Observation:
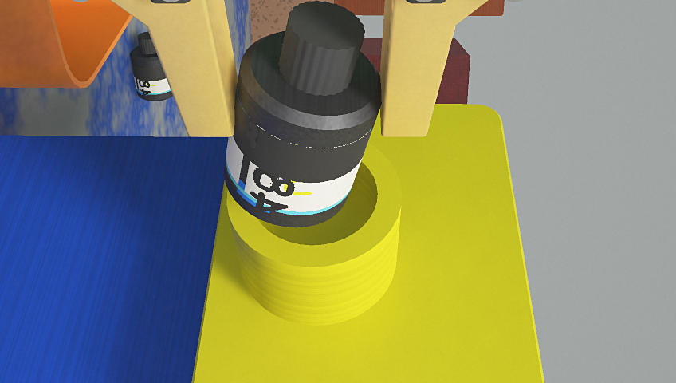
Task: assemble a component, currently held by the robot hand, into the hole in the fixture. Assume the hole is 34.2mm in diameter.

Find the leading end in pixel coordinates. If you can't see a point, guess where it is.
(286,182)
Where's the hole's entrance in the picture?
(314,192)
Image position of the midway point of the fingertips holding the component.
(308,108)
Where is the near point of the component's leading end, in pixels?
(289,225)
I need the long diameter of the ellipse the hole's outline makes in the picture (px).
126
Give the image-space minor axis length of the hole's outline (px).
98
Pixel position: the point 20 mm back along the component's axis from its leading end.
(301,125)
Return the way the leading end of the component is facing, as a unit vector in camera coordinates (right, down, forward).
[-0.22, 0.64, 0.73]
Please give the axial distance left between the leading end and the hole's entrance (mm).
14
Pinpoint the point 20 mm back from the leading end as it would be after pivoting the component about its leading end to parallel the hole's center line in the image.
(280,126)
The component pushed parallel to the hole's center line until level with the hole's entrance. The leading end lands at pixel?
(290,214)
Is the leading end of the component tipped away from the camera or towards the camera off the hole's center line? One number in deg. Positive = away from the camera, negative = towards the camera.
-0.8
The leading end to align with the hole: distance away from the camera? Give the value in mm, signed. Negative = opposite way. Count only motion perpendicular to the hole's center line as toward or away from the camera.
7
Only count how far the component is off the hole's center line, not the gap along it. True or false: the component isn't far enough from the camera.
True
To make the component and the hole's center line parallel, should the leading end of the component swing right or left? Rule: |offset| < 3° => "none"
Right
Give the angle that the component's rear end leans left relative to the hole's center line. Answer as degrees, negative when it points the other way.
-13.7
